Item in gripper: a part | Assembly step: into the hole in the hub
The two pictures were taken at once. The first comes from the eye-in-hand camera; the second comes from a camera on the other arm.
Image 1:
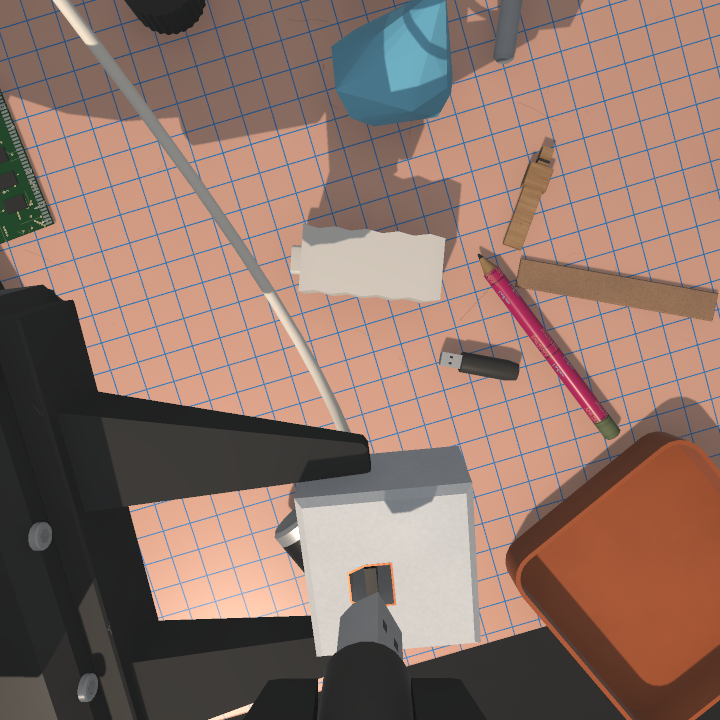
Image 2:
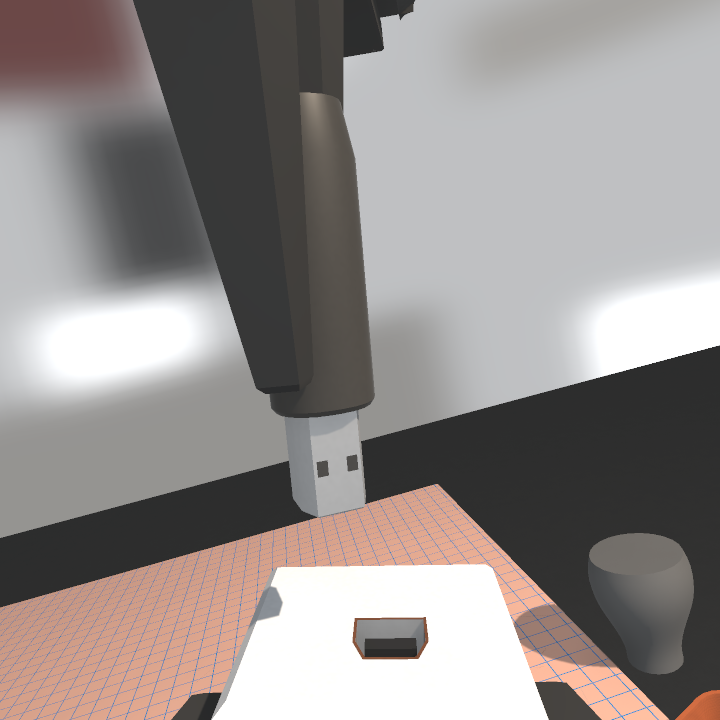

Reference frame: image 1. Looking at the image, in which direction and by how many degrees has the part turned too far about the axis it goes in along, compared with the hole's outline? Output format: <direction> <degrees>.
counterclockwise 22
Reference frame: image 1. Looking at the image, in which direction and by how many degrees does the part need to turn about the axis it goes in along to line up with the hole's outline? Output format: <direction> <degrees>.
clockwise 22
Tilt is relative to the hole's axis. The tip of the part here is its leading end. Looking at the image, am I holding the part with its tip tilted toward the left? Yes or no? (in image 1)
No
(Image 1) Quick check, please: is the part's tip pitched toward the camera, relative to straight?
No
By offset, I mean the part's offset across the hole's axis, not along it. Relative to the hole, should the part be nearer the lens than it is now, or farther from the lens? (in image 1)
Farther
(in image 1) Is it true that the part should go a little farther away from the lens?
Yes
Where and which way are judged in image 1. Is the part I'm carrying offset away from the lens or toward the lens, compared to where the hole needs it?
It's offset toward the lens.
